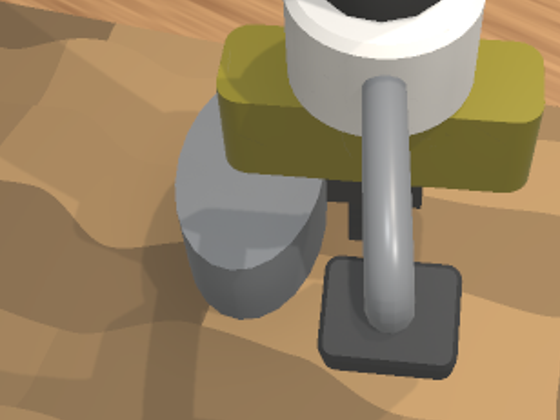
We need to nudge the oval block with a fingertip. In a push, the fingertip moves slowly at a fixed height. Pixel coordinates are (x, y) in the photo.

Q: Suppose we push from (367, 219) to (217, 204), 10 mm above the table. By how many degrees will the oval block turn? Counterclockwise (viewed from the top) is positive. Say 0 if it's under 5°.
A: 0
